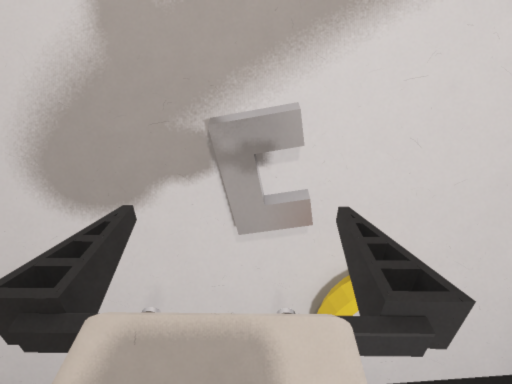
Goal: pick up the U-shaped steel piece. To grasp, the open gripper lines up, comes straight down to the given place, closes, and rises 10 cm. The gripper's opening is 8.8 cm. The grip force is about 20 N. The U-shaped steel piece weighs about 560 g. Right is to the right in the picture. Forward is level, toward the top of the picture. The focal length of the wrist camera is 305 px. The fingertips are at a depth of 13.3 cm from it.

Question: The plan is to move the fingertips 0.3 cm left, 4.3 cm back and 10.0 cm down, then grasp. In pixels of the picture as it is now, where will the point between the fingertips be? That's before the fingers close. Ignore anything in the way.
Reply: [242, 179]

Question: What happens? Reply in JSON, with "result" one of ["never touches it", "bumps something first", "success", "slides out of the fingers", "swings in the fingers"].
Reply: {"result": "success"}

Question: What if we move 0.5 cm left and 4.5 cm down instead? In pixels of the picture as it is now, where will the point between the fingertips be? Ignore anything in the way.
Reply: [232, 164]

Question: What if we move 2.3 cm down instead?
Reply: [238, 185]
